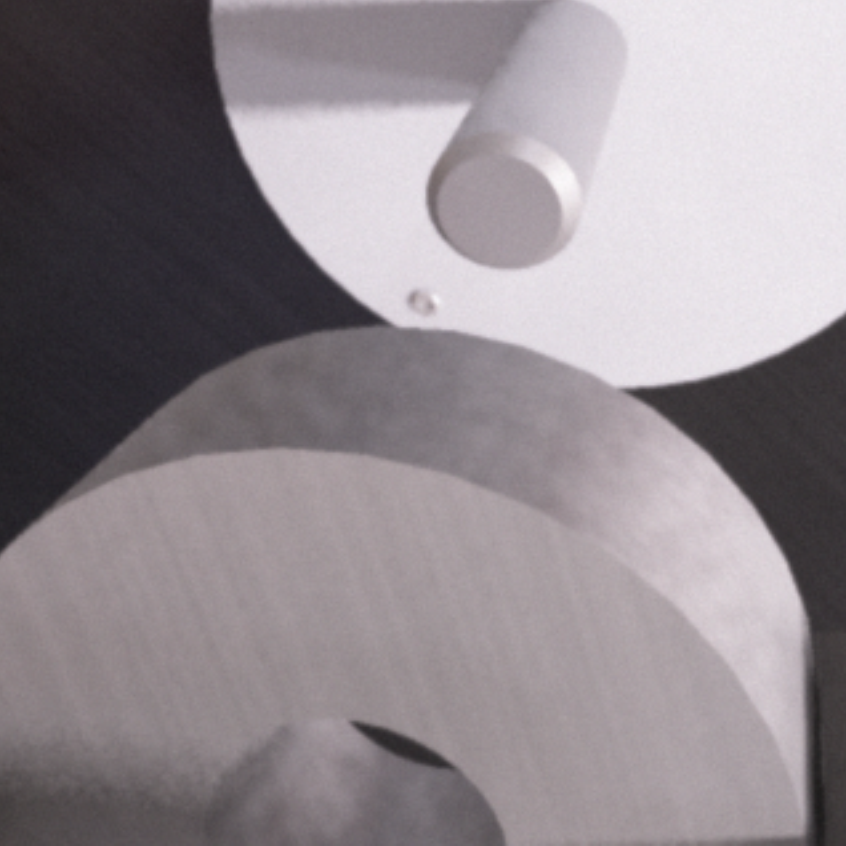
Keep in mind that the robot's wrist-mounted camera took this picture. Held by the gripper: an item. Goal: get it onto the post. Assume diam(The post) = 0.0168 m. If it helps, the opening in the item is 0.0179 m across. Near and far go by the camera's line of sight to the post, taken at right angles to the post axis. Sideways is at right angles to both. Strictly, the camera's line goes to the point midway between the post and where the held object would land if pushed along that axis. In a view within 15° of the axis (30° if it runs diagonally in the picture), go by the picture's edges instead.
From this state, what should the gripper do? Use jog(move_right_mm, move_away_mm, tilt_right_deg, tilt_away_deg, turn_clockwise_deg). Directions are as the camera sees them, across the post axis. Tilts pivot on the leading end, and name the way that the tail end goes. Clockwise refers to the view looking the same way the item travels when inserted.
jog(-8.6, -6.9, 7, 4, 0)
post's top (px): (500,210)
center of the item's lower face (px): (440,664)
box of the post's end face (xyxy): [437, 154, 562, 264]
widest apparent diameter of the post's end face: 127 px
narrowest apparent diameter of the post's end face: 109 px
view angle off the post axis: 31.5 degrees
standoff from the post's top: 46.1 mm
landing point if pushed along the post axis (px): (556,288)
